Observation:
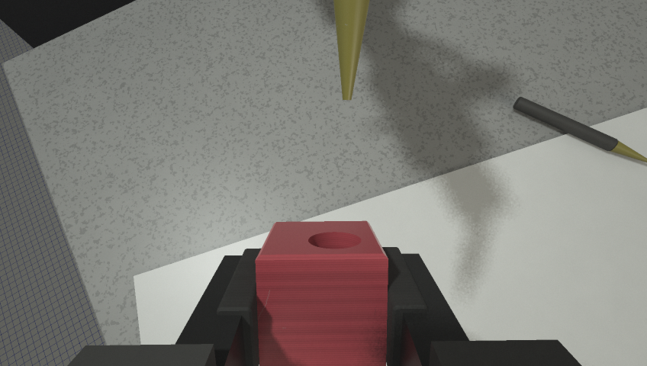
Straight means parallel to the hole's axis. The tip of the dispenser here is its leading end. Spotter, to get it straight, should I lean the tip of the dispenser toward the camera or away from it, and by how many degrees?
Toward the camera, 4°
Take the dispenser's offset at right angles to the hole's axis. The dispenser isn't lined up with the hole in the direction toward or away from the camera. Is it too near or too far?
Too near
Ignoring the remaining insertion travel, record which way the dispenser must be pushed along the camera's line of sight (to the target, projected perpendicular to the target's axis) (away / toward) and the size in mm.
Away, 3.5 mm
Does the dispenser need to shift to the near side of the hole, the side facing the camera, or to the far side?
far
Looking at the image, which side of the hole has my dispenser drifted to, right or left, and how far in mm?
Right, 2.8 mm
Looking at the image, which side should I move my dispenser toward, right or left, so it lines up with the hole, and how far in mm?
Left, 2.8 mm
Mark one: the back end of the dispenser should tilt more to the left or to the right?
left
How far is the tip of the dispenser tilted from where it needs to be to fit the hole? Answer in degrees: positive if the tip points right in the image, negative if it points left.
-2°
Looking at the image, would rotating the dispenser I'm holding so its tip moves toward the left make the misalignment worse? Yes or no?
Yes
